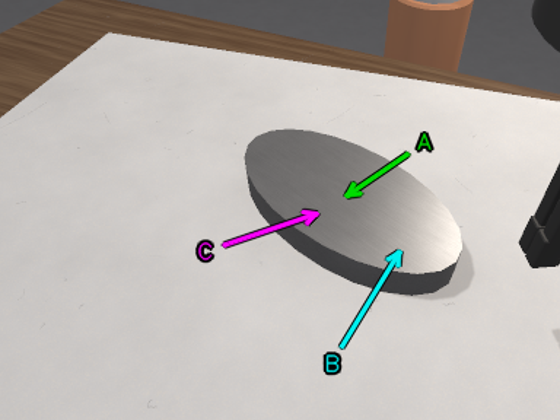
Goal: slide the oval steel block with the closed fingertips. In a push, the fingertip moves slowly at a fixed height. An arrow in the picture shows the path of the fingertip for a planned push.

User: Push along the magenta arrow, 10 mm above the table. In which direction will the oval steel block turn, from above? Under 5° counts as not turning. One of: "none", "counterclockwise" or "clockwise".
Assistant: none
